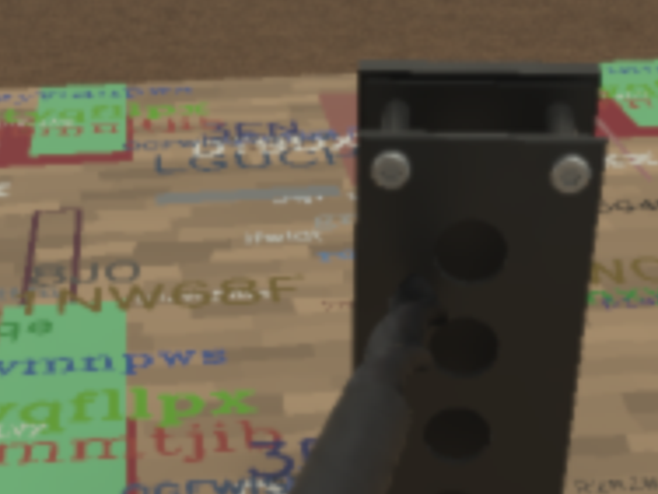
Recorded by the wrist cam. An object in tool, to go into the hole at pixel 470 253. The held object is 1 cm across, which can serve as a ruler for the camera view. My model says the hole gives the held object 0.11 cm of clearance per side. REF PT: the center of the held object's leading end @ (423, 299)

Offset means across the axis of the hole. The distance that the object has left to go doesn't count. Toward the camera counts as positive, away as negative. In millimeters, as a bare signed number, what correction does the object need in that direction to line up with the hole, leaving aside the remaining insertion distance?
6.1
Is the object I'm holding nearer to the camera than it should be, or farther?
It's farther than it should be.
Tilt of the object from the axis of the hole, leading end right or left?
right
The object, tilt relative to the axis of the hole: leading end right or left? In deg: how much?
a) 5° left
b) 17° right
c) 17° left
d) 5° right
d
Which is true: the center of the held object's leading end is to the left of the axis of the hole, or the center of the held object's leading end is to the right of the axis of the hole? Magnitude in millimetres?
left, 7.8 mm
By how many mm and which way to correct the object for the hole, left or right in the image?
7.8 mm right
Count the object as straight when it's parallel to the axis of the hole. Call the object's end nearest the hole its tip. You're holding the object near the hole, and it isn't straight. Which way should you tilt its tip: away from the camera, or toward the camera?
toward
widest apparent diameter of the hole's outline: 74 px
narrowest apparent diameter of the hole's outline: 66 px
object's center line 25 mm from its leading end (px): (405, 341)
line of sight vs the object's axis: 16°
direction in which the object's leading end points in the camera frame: [0.23, -0.35, 0.91]
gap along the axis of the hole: 4.9 mm
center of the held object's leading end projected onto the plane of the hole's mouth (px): (424, 287)
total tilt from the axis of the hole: 13°
